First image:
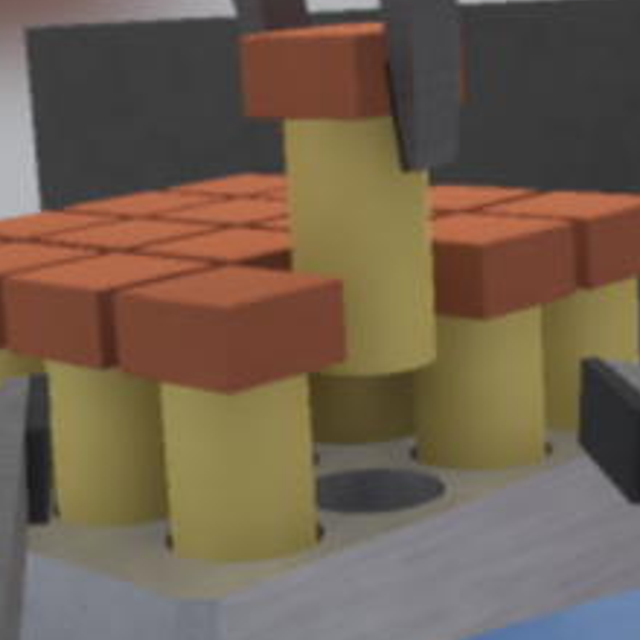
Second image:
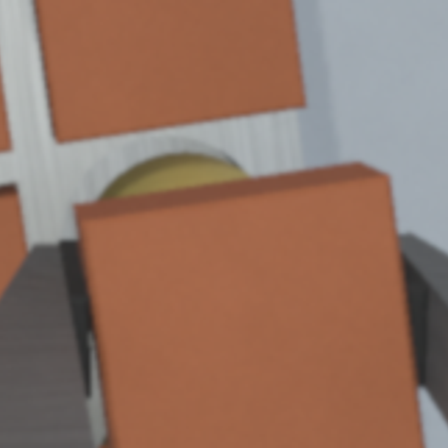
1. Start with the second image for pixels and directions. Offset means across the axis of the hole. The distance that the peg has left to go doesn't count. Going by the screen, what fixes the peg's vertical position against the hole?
Bring it lower

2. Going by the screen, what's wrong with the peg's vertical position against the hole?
It's high
